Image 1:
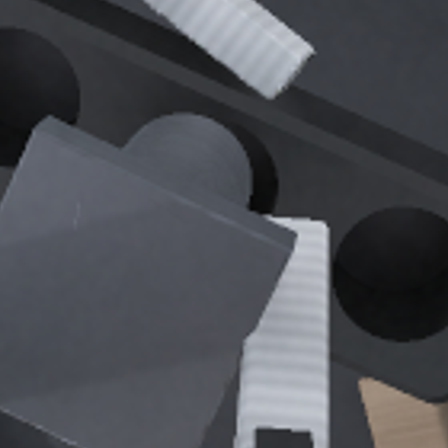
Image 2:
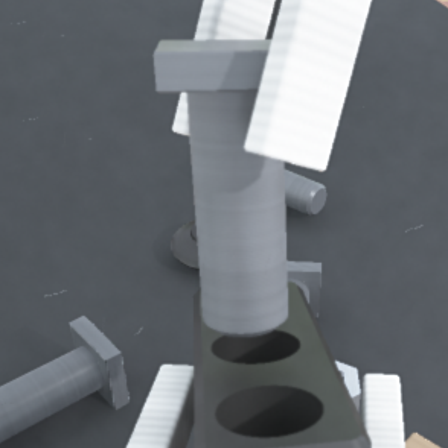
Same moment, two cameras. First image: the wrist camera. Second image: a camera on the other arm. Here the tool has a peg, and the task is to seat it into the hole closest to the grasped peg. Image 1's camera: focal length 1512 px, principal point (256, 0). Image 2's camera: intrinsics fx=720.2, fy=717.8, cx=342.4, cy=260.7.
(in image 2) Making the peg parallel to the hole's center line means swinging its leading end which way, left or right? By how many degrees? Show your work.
Leading end at (246, 321)
50 mm back along its center line: (236, 126)
If it were straight, that would be at (239, 124)
The difference has a component of 2.7 px left
At about 4.34 px/mm, that's 2.7 / 4.34 = 0.6 mm
Its tail end leans asin(0.6 / 50) = 1° that way, so its leading end points right
Final answer: left, 1 degree
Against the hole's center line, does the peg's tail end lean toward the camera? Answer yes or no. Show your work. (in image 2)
If it were straight, the peg would be seen about 69° from end-on
It's seen about 64° from end-on
Its tail end leans 69 - 64 = 5° toward the camera, so its leading end points away from the camera
Final answer: yes
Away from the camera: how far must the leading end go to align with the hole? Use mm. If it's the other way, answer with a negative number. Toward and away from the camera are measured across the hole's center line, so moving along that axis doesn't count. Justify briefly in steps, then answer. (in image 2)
Image 2: leading end at (246, 321), hole at (256, 345)
Image 1: leading end at (186, 177), hole at (207, 186)
Let g be the gap along the axis, d the offset away from image 2's camera, and s the offset to the right in image 2
s ≈ -2.3 mm
In image 2 it looks 6.1 mm out along the axis: 0.92 g + 0.4 d = 6.1
In image 1 it looks -3.6 mm across the axis (right is positive): 0.96 d - 0.27 s = -3.6
Solving: g = 8.5 mm, d = -4.4 mm
Final answer: 4.4
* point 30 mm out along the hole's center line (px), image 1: (194, 245)
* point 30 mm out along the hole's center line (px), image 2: (252, 236)
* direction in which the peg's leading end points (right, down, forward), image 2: [0.00, 0.93, 0.36]
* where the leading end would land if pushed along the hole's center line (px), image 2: (247, 352)
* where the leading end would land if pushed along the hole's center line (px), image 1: (190, 162)
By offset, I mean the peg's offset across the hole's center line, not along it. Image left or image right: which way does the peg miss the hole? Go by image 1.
Image left
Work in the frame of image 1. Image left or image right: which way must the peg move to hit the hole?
Image right
